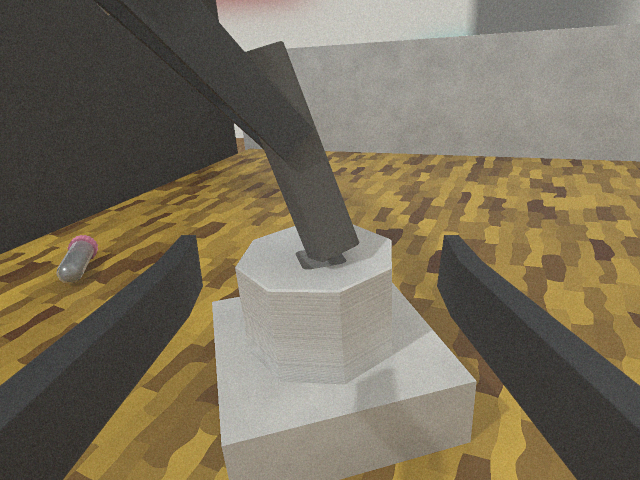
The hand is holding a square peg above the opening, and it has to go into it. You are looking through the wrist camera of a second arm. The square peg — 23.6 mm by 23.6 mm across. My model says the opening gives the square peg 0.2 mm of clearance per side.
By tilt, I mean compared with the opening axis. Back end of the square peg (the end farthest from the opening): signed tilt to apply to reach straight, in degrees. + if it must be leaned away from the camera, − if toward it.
-11°

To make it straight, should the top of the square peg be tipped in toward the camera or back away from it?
It should be tipped 11 degrees in toward the camera.

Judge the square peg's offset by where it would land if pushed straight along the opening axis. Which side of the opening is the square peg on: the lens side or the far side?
the lens side

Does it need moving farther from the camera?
Yes.

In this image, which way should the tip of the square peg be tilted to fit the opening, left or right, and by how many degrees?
Left, 17 degrees

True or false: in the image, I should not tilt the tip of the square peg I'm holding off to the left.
False

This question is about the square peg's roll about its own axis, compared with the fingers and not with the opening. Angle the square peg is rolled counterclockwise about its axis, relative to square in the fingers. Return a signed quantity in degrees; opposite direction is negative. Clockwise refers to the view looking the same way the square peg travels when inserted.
11

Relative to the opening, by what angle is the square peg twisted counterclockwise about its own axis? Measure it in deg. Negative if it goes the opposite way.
11

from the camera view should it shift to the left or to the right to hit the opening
to the left

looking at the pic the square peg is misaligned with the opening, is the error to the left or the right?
to the right
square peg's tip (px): (333, 251)
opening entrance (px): (320, 257)
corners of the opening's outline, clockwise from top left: (294, 251), (335, 244), (348, 262), (303, 270)
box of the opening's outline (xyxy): [294, 244, 348, 270]
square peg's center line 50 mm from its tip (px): (298, 161)
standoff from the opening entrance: 5.2 mm
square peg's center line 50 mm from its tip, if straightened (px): (327, 157)
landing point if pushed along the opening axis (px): (334, 259)
